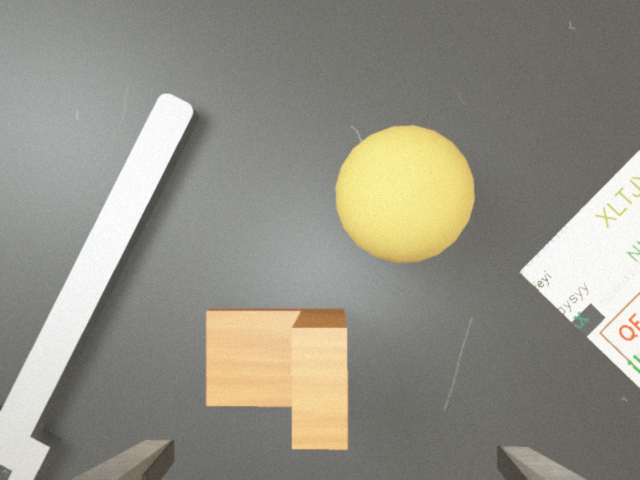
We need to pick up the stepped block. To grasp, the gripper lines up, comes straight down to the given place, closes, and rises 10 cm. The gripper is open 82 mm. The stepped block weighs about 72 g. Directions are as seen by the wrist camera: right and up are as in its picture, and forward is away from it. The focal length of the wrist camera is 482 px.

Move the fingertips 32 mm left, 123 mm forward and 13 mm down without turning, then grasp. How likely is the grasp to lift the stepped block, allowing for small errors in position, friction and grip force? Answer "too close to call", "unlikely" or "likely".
too close to call
